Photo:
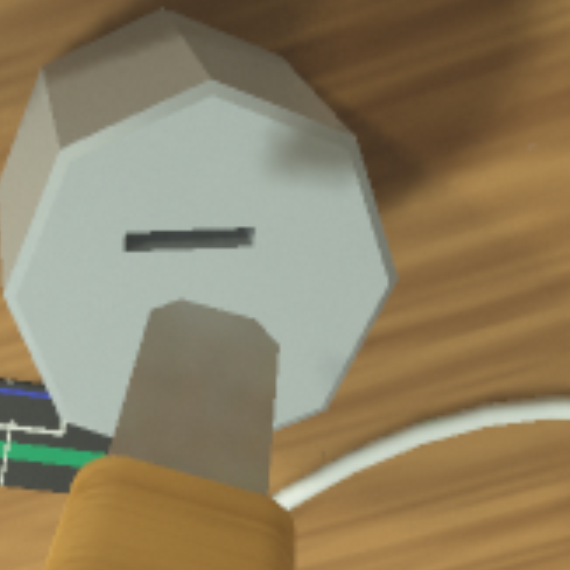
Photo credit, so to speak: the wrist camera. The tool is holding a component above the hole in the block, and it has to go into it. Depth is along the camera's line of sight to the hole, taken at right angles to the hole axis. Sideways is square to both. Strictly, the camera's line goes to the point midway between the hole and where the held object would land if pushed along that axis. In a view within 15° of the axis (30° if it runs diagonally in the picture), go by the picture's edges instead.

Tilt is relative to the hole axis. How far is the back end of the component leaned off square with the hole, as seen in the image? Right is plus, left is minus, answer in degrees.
-11.1°

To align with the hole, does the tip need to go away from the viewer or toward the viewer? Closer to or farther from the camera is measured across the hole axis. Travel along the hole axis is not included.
Toward

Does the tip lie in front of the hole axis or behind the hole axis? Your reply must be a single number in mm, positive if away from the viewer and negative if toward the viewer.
1.8

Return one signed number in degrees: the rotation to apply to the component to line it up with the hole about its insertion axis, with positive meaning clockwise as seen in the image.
-13.8

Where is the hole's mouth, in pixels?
(189, 239)

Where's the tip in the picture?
(217, 310)

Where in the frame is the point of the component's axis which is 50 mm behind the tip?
(189, 465)

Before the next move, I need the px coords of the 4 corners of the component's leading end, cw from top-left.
(180, 298), (255, 319), (254, 322), (179, 302)

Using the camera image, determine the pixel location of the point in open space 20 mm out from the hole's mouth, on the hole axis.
(207, 282)

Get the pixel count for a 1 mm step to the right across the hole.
6.5

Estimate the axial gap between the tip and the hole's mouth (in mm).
26.7 mm

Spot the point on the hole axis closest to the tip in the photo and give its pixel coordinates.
(214, 298)

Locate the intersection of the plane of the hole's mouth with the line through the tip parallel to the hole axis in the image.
(192, 250)
